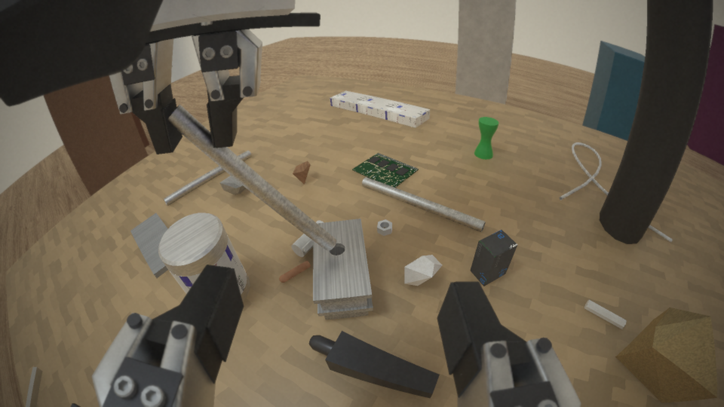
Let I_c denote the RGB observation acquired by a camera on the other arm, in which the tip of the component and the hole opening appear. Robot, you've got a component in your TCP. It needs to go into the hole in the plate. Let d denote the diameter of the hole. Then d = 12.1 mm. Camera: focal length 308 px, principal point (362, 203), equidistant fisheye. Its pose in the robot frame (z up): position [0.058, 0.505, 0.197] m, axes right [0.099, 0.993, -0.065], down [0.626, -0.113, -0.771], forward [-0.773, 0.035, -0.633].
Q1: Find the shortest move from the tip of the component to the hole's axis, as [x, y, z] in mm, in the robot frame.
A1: [-4.8, 3.6, 0.0]
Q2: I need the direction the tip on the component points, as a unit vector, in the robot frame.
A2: [-0.09, 0.50, -0.86]
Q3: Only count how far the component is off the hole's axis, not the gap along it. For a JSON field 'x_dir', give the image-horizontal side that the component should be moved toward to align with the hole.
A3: right
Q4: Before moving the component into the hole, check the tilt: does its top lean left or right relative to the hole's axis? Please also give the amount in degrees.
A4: 30 deg left
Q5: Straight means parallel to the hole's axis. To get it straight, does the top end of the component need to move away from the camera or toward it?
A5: Away
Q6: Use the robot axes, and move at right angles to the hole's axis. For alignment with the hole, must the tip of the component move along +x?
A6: No
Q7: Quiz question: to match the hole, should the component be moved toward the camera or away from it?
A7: Away from it
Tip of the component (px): (330, 243)
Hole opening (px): (337, 249)
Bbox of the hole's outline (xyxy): [328, 243, 345, 255]
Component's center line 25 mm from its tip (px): (307, 225)
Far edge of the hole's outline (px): (335, 243)
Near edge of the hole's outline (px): (338, 255)
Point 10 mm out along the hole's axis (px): (335, 239)
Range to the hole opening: 22.8 cm
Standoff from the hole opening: 11.3 mm
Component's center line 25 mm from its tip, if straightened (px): (325, 217)
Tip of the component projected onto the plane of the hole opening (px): (332, 254)
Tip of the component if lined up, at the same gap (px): (335, 238)
